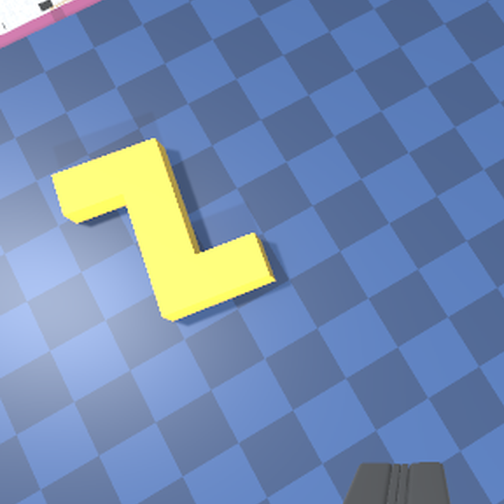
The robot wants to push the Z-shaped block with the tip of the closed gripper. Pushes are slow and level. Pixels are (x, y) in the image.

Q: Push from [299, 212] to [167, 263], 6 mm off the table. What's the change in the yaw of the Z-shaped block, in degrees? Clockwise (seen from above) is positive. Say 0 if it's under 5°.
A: 28
